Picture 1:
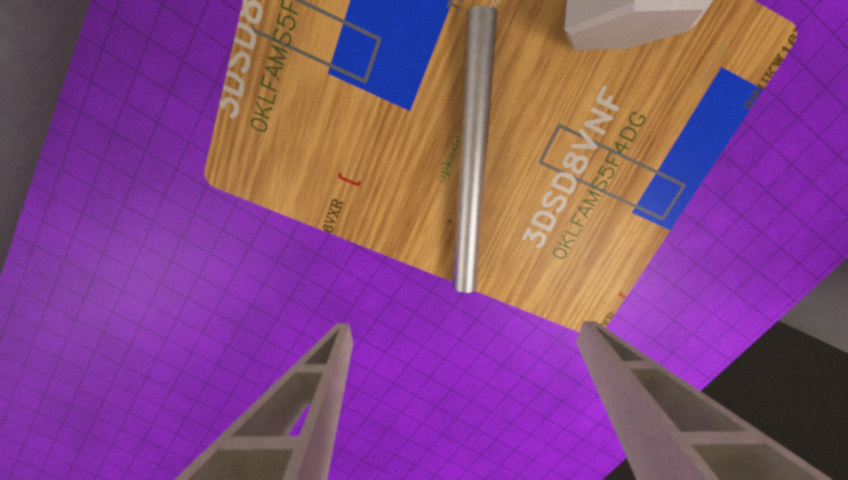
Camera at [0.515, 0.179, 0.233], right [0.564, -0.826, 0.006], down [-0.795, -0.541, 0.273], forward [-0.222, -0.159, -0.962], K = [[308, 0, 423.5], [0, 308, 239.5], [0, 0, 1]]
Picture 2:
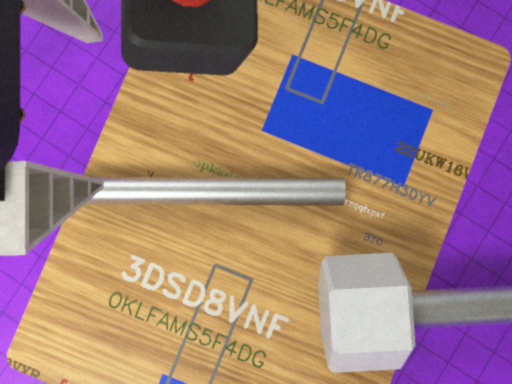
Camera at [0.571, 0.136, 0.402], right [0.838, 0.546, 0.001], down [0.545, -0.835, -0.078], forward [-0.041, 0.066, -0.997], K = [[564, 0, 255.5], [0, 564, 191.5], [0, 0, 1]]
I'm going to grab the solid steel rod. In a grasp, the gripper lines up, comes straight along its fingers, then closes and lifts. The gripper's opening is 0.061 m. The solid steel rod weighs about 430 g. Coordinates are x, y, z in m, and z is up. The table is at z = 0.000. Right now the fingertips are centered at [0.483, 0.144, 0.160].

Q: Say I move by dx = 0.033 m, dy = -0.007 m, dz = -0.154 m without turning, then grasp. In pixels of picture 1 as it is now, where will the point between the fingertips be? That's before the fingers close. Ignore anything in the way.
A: [470, 185]

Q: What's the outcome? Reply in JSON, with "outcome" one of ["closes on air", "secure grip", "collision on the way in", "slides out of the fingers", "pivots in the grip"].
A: {"outcome": "secure grip"}
